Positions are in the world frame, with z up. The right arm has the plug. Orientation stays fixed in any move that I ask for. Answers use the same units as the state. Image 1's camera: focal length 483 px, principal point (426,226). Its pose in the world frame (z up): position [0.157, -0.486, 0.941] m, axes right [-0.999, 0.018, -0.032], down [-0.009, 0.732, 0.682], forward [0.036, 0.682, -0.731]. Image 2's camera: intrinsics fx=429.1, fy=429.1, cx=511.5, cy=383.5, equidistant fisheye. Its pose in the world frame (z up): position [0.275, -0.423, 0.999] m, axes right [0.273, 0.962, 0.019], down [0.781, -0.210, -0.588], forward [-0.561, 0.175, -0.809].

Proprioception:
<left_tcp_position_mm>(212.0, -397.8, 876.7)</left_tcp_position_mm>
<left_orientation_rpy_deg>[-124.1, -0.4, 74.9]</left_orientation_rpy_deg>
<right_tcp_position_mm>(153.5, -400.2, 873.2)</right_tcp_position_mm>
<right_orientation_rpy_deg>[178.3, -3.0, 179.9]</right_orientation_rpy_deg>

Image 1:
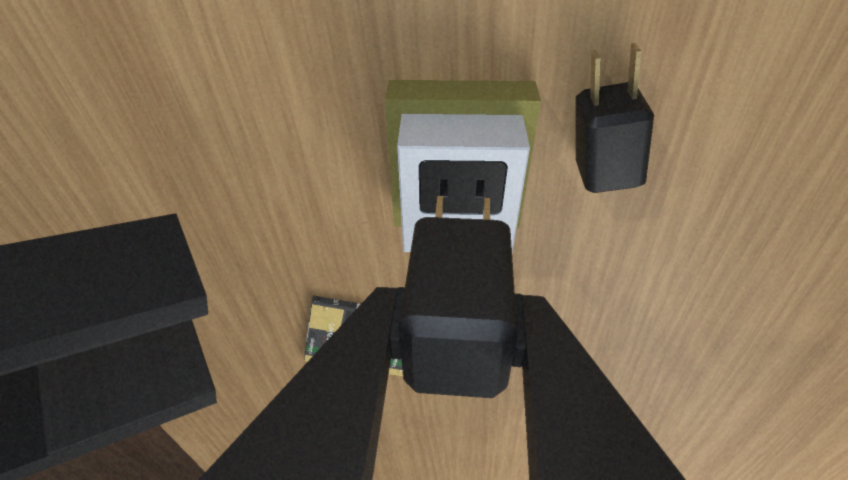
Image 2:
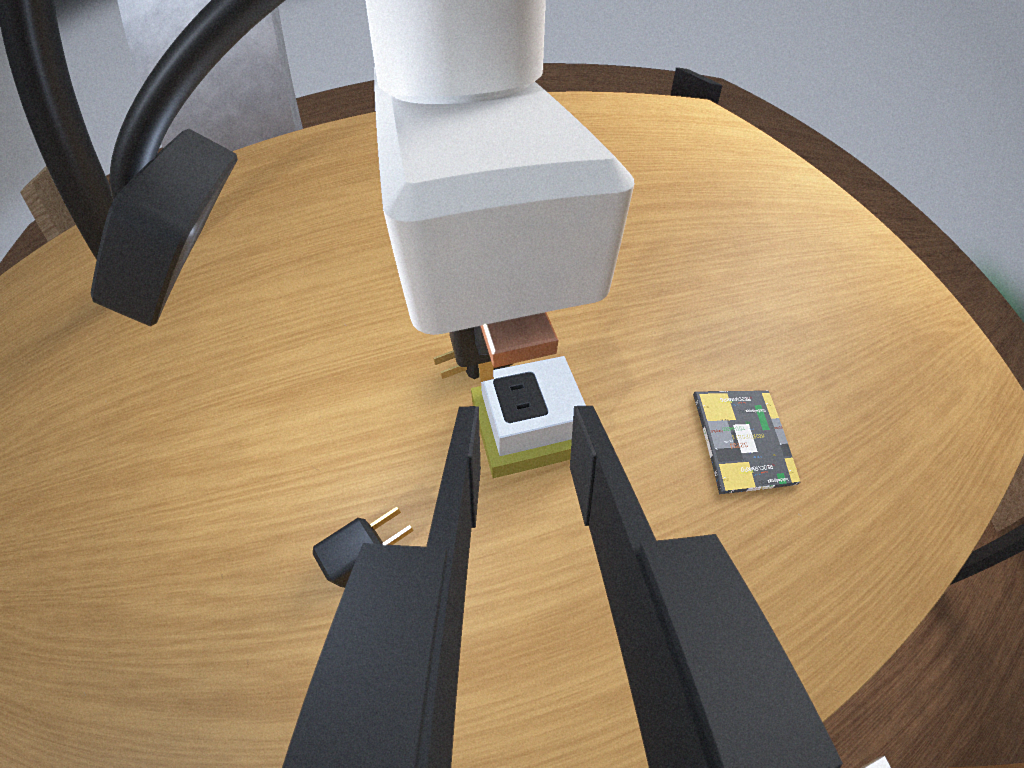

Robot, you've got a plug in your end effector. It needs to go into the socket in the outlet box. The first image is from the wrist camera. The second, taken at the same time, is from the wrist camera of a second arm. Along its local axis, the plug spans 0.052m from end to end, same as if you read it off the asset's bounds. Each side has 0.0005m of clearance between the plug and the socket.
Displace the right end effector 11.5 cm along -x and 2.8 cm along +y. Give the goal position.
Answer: (38.5, -372.2, 873.2)
